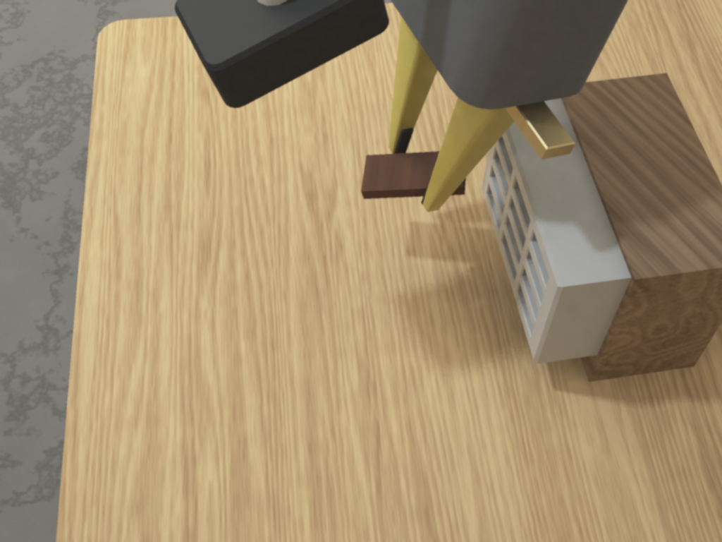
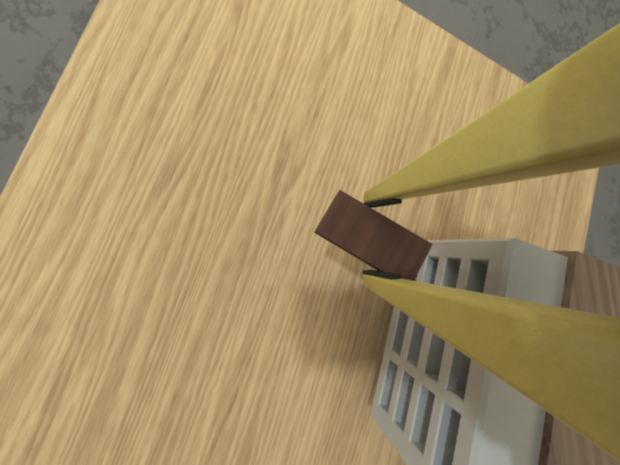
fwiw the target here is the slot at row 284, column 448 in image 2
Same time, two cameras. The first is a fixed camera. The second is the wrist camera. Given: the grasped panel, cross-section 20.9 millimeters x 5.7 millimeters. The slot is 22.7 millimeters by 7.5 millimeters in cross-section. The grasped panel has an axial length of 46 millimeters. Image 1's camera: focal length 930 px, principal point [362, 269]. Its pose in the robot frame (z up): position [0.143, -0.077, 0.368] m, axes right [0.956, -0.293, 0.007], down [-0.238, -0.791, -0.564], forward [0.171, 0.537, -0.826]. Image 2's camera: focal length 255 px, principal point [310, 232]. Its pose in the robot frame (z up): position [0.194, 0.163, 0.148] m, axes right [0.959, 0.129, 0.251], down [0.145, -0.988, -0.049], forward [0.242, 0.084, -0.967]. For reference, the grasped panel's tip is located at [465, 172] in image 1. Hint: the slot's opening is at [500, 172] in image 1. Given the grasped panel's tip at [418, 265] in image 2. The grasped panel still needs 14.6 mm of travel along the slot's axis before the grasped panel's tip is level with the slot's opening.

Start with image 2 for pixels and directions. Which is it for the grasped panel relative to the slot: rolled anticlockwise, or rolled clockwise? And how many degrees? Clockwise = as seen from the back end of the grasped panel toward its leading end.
0°
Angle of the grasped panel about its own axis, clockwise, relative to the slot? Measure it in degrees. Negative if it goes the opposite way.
0
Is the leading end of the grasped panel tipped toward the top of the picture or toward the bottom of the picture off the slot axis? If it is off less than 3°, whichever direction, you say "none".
Down
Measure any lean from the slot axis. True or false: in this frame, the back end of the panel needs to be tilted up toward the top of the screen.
False
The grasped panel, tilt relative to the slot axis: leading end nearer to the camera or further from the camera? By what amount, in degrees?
Nearer, 15°
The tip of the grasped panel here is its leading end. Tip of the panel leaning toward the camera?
Yes
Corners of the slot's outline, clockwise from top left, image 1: [495, 147], [508, 187], [505, 198], [493, 158]
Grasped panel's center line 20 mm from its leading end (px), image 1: [420, 174]
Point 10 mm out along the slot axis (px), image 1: [478, 175]
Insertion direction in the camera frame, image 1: [0.99, -0.13, 0.10]
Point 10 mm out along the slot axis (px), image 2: [428, 278]
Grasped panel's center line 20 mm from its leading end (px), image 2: [378, 241]
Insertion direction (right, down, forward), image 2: [0.93, 0.28, 0.23]
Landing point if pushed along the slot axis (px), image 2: [446, 274]
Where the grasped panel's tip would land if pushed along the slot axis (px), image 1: [497, 168]
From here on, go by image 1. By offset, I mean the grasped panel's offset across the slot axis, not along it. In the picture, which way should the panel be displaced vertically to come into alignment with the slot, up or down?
Down
